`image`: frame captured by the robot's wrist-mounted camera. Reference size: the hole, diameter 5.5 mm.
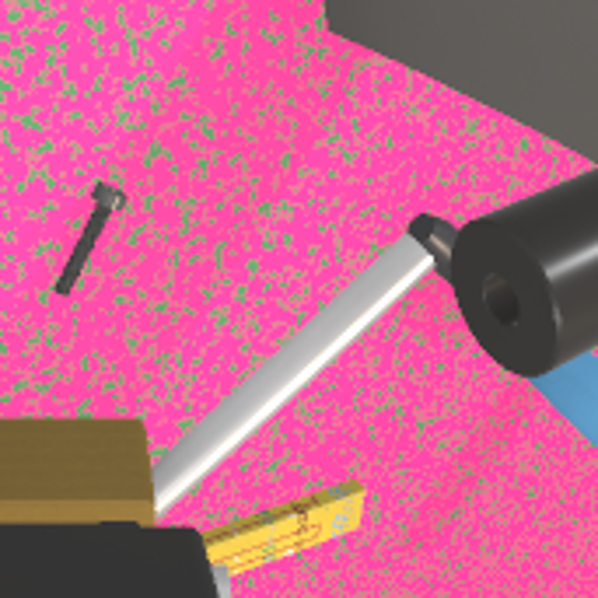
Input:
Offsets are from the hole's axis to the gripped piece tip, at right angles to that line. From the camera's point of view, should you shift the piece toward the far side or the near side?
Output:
The near side
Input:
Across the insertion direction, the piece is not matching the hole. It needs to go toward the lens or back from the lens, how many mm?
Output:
Toward the lens, 8.6 mm.
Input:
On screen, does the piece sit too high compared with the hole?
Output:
Yes
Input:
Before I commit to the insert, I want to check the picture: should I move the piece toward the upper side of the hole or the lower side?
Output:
Move it toward the lower side in the picture.
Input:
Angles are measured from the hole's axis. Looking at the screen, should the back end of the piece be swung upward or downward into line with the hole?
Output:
upward
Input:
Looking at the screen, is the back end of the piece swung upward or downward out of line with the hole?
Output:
downward
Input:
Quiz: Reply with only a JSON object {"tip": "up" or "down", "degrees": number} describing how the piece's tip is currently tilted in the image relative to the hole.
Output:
{"tip": "up", "degrees": 17.7}
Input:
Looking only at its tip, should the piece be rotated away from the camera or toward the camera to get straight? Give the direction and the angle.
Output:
Away from the camera, 19.4°
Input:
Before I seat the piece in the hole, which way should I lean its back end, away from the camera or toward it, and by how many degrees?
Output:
Toward the camera, by 19.4 degrees.
